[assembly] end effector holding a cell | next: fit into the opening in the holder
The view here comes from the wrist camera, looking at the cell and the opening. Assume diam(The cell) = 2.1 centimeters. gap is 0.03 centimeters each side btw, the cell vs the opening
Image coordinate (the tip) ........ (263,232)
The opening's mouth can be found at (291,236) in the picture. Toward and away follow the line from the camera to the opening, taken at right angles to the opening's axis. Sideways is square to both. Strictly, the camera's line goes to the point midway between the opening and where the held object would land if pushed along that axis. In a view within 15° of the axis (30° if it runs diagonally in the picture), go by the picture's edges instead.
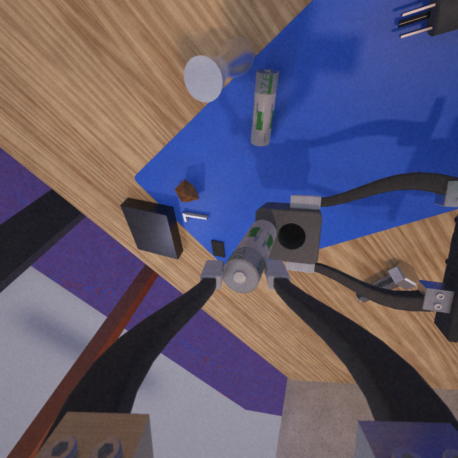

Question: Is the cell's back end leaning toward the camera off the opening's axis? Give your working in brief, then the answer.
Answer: If it were straight, the cell would be seen about 16° from end-on
It's seen about 23° from end-on
Its back end leans 23 - 16 = 7° away from the camera, so its tip points toward the camera
=> no
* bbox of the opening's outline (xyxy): [277, 223, 305, 249]
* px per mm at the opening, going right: 1.3
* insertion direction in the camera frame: [0.29, -0.21, 0.93]
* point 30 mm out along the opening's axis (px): (289,247)
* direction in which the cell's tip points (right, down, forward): [0.30, -0.32, 0.90]
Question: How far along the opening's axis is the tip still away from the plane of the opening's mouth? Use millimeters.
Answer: Can't tell exactly when looking along the axis: probably 0 to 15 mm. A look from the side would settle it.
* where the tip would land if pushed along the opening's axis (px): (264,229)
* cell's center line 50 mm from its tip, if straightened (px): (249,251)
